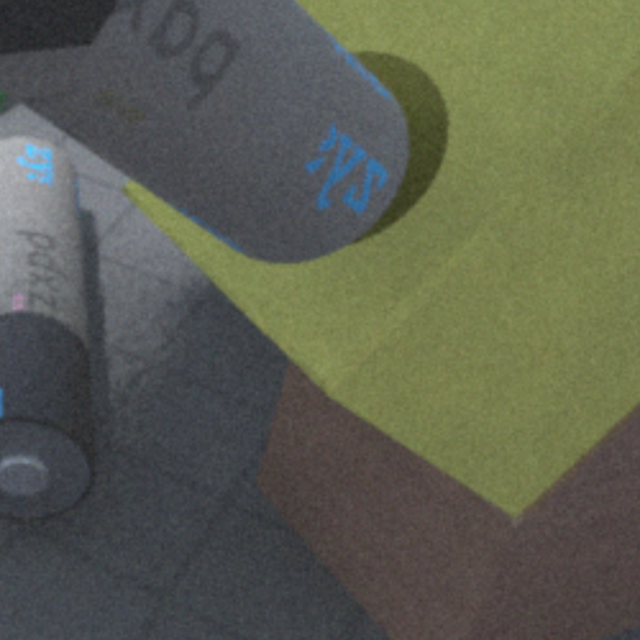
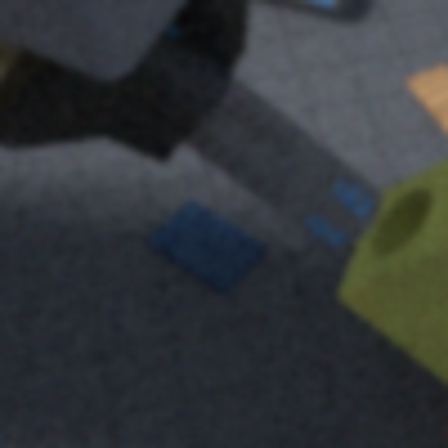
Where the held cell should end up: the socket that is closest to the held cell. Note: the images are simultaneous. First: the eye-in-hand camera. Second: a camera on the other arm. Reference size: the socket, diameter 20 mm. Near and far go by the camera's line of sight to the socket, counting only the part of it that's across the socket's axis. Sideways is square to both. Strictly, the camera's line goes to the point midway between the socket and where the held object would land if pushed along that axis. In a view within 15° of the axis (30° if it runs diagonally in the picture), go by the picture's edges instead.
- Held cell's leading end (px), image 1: (301, 164)
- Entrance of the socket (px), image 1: (337, 148)
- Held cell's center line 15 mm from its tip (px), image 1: (211, 91)
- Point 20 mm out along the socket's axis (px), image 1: (223, 49)
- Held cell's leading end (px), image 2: (355, 220)
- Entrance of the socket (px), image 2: (401, 222)
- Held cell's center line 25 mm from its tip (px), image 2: (273, 158)
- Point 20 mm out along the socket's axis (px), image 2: (341, 170)
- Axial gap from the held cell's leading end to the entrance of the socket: 9.8 mm
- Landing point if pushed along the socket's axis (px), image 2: (385, 245)
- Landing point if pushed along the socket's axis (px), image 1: (355, 209)
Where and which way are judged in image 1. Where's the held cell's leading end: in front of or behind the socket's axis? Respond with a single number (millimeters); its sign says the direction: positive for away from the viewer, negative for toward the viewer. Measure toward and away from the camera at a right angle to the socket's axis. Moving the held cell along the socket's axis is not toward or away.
-6.0
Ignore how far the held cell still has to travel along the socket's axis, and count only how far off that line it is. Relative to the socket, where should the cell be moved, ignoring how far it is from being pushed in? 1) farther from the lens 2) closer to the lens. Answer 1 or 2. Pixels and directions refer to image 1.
1
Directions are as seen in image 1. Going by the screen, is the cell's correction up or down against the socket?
The correction is up on the screen.
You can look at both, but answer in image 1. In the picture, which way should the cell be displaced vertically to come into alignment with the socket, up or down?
Up
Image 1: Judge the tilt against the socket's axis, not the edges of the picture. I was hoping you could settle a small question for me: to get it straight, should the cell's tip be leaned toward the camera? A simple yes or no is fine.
Yes
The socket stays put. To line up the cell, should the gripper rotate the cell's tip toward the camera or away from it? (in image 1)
Rotate the tip 2° toward the camera.
